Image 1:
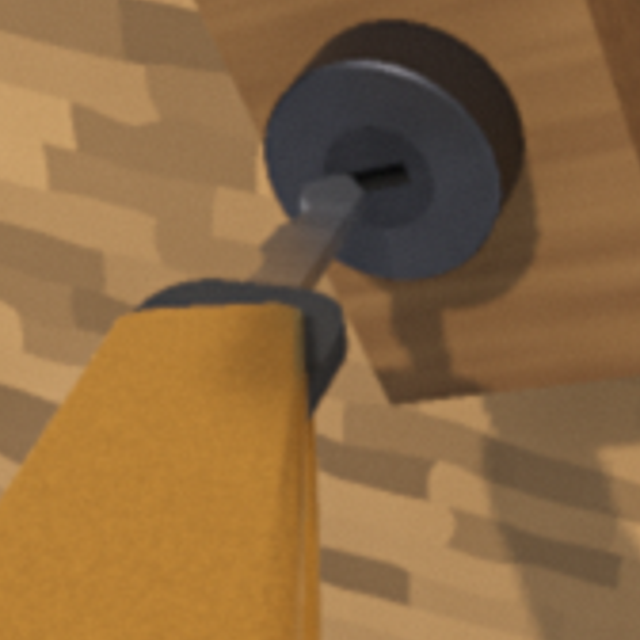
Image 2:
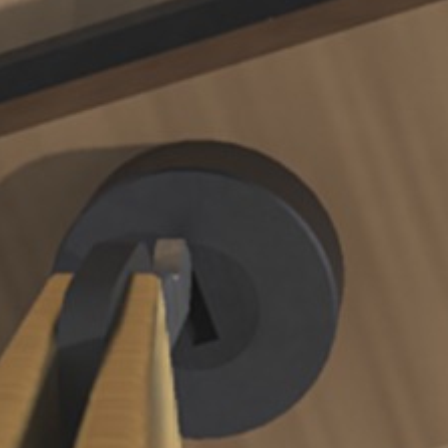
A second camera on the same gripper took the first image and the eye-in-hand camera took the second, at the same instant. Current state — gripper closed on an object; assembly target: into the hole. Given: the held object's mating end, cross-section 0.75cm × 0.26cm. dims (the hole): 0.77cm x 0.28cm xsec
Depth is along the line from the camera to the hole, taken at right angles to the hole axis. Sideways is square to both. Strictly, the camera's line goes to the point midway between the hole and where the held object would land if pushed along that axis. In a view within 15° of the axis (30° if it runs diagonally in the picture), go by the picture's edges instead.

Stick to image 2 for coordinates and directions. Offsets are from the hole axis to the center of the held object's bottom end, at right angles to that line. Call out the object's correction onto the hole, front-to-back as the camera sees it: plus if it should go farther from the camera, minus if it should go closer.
+3.5 mm
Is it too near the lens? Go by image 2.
Yes
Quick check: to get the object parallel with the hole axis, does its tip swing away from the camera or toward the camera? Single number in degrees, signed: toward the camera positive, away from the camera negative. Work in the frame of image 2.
0
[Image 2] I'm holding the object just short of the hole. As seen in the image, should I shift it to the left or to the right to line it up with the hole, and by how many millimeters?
To the right, 3.2 mm
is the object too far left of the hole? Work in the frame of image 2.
yes
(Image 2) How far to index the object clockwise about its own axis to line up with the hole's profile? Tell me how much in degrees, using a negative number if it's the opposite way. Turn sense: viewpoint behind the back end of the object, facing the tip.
-17
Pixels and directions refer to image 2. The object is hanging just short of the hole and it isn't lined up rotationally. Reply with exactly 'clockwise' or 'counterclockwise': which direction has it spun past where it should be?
clockwise
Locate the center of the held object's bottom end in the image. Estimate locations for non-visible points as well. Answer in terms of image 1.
(342, 185)
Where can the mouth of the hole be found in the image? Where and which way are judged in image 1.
(378, 178)
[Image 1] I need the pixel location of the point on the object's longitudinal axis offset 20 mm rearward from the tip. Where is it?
(277, 279)
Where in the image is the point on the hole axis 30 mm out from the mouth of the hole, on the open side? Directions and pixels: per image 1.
(279, 328)
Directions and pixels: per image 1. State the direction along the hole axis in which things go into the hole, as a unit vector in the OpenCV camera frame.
[0.27, -0.59, 0.76]
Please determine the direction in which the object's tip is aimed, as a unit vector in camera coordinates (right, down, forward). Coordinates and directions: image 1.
[0.27, -0.59, 0.76]
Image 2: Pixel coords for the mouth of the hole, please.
(193, 308)
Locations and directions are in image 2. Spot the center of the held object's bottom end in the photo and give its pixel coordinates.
(177, 265)
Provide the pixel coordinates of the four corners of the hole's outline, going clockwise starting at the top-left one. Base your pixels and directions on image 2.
(166, 277), (193, 269), (219, 339), (193, 346)
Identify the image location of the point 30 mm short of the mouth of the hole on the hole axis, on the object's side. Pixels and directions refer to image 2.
(143, 423)
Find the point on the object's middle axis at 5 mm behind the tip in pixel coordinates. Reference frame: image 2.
(170, 281)
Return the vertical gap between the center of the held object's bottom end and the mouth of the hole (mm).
0.2 mm
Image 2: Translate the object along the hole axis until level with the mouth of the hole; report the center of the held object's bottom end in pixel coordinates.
(177, 265)
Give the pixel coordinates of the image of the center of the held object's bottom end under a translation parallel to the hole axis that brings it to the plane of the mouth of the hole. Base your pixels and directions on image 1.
(343, 184)
